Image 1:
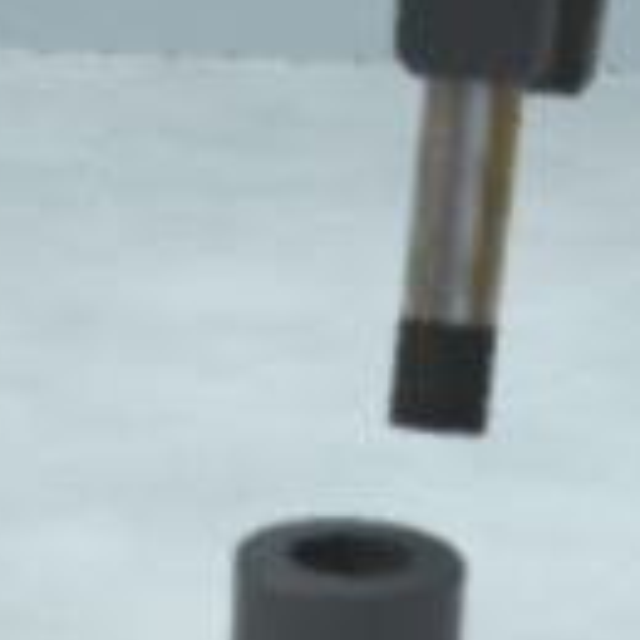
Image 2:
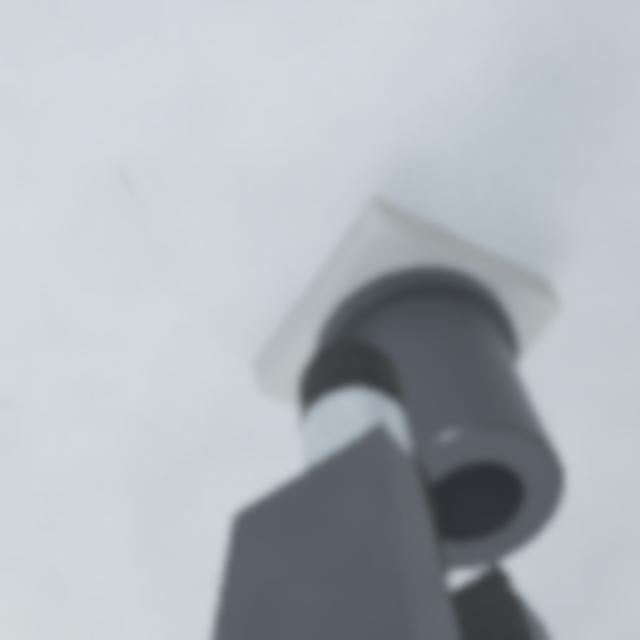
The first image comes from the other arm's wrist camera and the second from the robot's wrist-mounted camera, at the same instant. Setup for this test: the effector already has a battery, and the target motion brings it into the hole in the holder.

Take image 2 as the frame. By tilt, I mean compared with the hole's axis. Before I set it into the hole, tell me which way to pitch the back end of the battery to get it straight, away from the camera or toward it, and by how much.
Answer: Away from the camera by 13°
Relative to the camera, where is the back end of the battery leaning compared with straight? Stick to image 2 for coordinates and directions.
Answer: Toward the camera
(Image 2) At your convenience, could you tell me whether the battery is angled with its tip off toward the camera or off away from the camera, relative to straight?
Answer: Away
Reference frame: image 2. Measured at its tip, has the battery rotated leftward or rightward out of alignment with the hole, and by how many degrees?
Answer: Rightward, 5°
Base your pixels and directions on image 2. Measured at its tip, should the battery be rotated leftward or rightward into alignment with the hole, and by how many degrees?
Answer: Leftward, 5°
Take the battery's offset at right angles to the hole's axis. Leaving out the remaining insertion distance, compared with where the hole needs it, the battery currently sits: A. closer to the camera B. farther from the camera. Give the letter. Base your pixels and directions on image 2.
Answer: A
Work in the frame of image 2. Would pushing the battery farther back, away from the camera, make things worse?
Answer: No
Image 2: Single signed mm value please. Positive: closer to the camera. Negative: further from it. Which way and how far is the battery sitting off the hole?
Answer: 26.6
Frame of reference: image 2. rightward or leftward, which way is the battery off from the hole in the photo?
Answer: leftward
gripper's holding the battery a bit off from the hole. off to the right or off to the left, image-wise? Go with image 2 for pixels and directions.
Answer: to the left
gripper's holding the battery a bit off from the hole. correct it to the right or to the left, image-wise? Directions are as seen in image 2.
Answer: to the right
